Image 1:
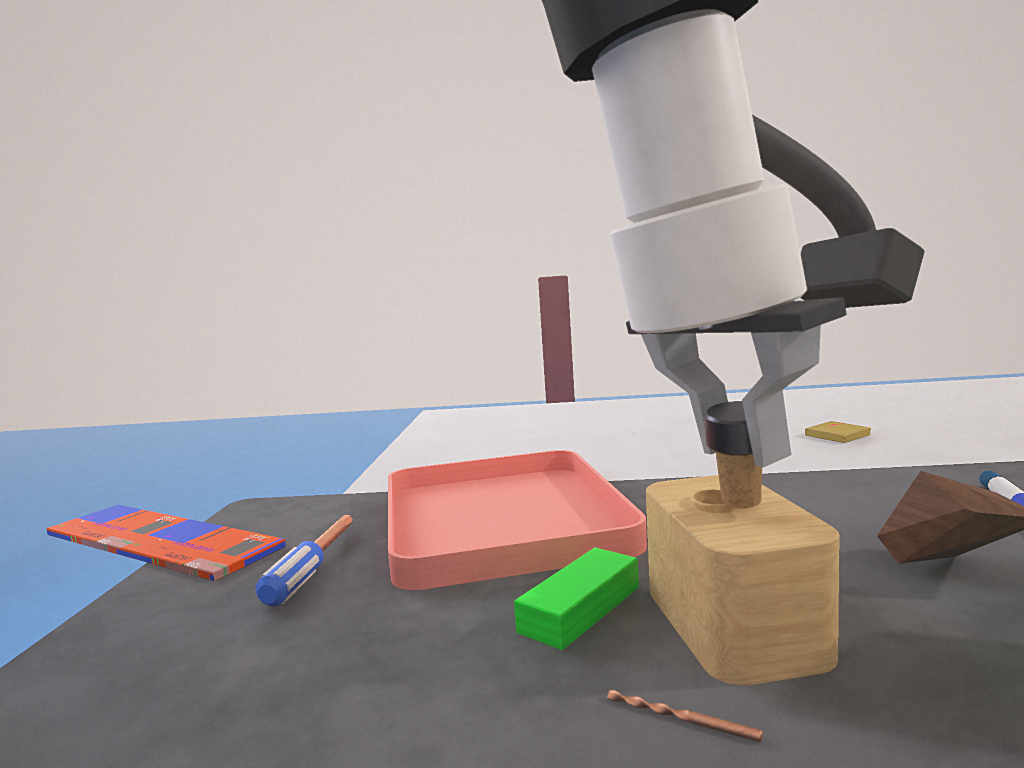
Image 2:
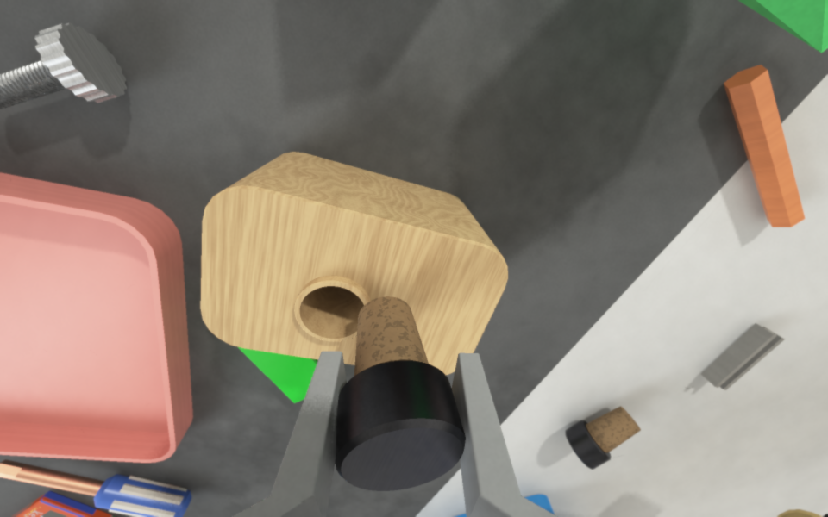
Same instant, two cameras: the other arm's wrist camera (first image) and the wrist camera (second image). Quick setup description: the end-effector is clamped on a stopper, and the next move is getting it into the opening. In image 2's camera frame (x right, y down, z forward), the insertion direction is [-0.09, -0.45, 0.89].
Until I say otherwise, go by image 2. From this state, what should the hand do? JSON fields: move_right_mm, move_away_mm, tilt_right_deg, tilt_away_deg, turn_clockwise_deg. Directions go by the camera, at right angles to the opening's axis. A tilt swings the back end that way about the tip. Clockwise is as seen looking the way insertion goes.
{"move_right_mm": -14.4, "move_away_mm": 2.4, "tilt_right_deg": -5, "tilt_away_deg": -6, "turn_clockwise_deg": 0}
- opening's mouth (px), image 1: (715, 496)
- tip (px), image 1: (741, 499)
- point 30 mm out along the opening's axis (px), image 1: (714, 426)
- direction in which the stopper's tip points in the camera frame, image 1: [0.14, 0.95, 0.28]
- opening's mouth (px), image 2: (333, 313)
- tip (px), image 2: (385, 317)
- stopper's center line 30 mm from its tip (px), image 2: (398, 422)
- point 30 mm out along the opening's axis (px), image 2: (312, 405)
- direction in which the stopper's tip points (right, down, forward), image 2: [-0.16, -0.55, 0.82]
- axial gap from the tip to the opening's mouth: 3 mm
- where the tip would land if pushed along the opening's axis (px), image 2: (385, 310)
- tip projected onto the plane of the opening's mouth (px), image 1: (741, 507)
